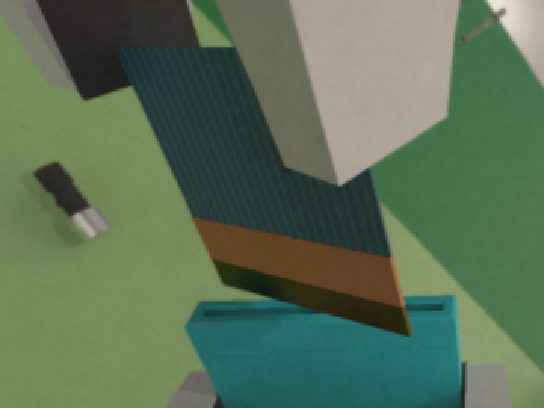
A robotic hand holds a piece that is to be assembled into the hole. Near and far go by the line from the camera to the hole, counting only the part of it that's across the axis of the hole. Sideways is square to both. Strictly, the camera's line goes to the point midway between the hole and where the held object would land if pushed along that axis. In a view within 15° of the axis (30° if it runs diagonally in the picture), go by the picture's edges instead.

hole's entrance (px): (322, 308)
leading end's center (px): (308, 307)
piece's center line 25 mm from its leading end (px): (230, 95)
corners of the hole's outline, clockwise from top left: (205, 307), (442, 301), (442, 309), (201, 315)
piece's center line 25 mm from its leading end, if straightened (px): (246, 101)
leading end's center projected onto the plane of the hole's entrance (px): (312, 321)
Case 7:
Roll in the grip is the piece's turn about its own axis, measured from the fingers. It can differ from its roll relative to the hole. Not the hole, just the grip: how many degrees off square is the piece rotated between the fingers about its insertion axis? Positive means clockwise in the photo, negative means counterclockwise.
-5°
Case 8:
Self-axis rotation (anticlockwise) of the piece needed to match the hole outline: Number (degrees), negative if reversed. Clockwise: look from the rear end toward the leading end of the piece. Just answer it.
27
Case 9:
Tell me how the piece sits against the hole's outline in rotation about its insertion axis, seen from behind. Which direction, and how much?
Clockwise, 27 degrees
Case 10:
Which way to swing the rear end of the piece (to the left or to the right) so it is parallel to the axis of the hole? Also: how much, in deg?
right, 3°
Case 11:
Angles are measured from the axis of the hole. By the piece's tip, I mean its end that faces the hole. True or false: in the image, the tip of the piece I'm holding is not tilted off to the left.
True
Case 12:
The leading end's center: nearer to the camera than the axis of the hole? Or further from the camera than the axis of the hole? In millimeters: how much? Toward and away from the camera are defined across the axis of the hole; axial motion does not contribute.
nearer, 1.7 mm
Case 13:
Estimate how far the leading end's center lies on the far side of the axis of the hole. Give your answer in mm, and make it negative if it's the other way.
-1.7
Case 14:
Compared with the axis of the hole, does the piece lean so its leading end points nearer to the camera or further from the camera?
nearer
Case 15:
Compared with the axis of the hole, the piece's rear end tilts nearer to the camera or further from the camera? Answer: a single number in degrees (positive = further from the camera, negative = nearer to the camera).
6
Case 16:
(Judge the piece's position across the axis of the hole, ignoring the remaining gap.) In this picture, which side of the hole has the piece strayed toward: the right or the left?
It has strayed toward the left.
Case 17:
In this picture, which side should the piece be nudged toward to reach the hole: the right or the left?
It should be nudged toward the right.
